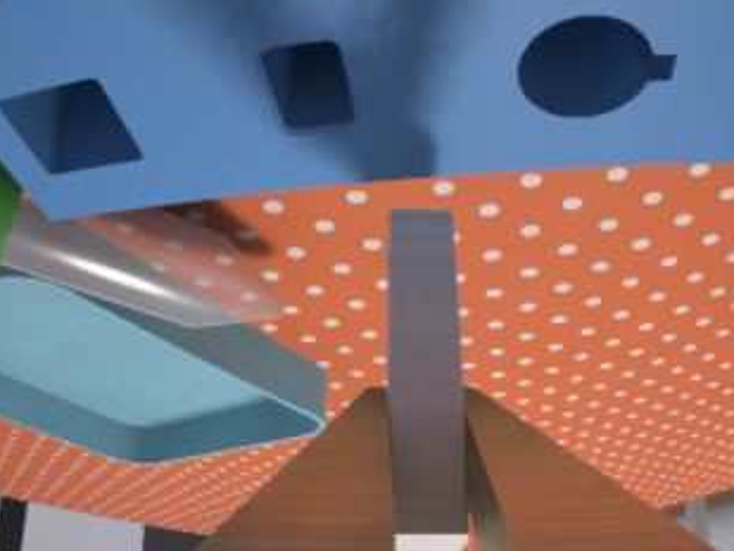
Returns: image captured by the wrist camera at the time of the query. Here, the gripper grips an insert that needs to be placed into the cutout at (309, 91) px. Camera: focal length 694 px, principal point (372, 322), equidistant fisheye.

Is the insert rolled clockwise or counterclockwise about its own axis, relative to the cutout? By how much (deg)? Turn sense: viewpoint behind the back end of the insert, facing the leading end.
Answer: 8.4° clockwise
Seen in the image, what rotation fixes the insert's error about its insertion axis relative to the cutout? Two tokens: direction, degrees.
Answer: anticlockwise 8.4
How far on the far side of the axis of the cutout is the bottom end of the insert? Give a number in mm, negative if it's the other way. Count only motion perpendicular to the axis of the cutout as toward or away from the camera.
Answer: +26.0
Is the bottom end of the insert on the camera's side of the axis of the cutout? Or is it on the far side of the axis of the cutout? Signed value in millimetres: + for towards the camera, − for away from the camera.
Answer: -26.0
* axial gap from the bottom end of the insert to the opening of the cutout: 12.4 mm
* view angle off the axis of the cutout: 43.6°
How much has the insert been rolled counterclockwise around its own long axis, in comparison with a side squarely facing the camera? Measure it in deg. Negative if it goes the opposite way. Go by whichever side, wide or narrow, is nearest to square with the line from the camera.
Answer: -4.2
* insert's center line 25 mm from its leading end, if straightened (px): (422, 361)
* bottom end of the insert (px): (418, 239)
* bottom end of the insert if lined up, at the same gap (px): (304, 145)
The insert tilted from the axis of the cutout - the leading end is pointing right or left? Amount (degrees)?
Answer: 0.5° right
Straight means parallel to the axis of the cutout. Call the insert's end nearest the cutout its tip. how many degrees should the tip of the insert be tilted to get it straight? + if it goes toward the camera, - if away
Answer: +2.6°
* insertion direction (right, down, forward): [0.00, -0.89, 0.46]
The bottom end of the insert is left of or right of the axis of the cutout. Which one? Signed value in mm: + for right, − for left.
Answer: +19.6
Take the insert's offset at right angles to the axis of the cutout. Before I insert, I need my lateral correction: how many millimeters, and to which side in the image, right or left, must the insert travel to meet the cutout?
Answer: 19.6 mm, left
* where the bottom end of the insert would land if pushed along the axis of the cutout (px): (416, 188)
